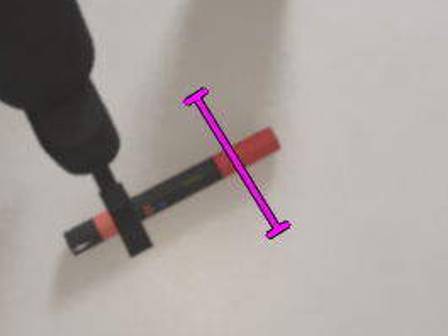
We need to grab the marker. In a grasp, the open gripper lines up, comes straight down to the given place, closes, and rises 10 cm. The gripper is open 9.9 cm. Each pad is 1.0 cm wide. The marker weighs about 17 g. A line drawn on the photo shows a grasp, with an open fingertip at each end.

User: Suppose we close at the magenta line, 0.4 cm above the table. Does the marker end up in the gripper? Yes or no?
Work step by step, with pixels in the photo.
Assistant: Open fingertips: [196, 96] and [278, 229]
Way in: clear.
The fingers overlap it by 1.2 cm from their tips.
Width at the pads: 1.6 cm
Once gripped, the pads press on it head-on.
Weight: about 17 g
Center of mass: [174, 190], 4.2 cm horizontally from the middle of where it's gripped
The pads can hold that.
Answer: Yes
